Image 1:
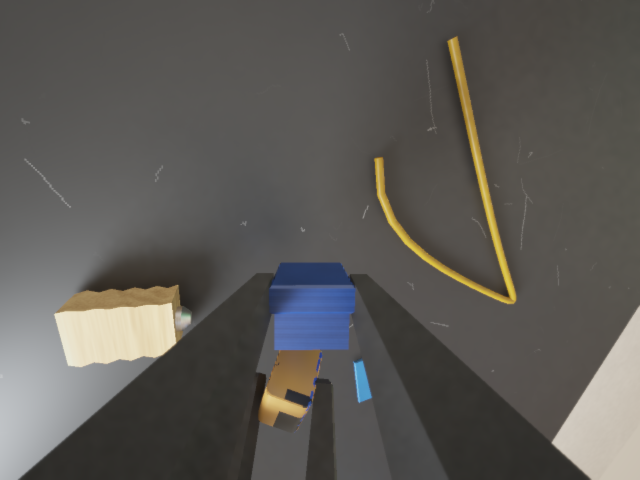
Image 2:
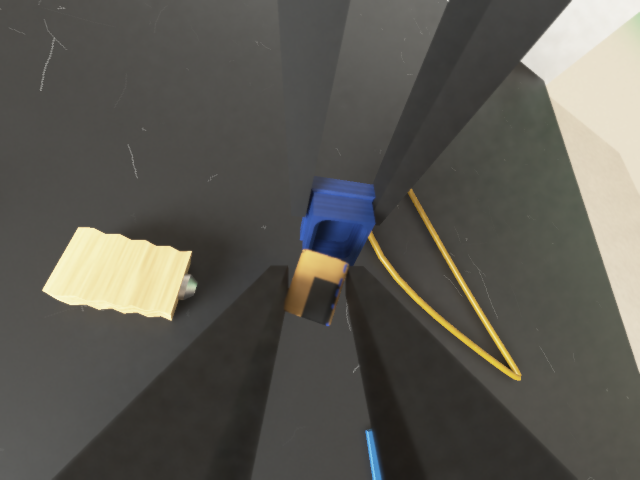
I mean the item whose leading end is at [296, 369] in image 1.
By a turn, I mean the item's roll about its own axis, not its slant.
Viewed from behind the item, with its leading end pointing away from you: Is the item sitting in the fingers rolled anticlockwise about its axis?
Yes
